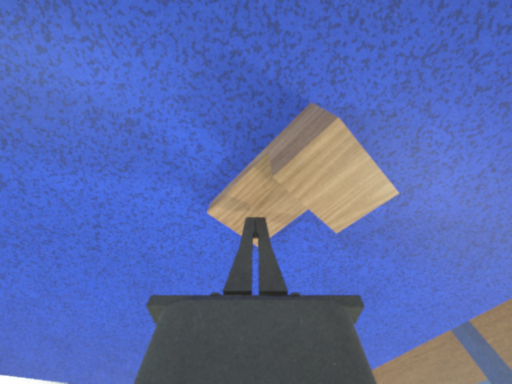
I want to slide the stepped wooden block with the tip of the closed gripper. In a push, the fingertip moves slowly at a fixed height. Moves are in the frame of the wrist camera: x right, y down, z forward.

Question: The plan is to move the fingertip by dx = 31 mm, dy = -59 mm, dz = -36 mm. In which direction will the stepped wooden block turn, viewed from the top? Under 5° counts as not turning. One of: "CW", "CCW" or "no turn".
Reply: CW
